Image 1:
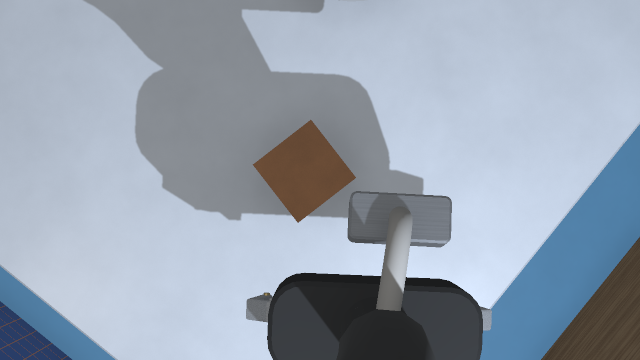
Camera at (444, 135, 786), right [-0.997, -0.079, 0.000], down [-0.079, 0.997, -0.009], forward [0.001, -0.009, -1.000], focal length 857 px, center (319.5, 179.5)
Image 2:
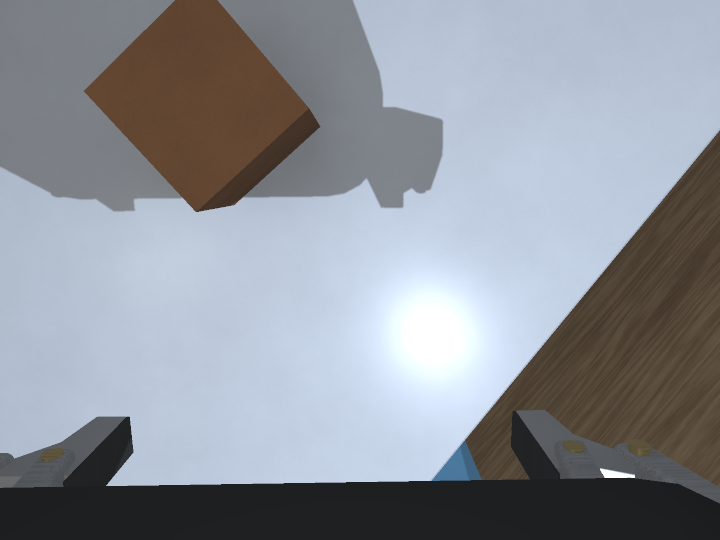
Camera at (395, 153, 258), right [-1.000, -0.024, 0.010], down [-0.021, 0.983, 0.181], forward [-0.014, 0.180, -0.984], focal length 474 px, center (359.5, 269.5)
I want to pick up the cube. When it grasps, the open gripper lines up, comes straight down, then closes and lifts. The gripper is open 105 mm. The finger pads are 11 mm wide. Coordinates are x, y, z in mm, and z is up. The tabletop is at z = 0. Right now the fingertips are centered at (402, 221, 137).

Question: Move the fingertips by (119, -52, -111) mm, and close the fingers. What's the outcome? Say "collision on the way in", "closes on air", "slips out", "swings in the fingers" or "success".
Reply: collision on the way in
